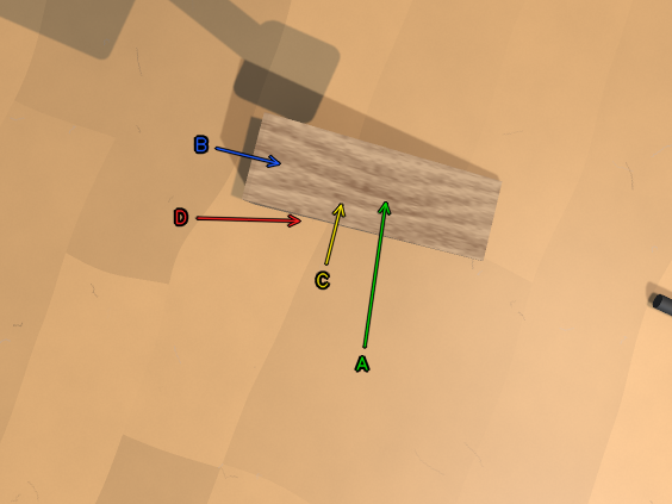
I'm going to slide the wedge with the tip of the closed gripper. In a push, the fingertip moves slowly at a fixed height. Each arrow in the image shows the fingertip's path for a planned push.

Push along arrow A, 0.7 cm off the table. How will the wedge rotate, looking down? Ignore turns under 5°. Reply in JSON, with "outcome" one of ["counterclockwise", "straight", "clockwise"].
{"outcome": "counterclockwise"}

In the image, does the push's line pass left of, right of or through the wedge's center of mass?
Right of it

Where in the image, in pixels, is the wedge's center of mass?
[346, 183]
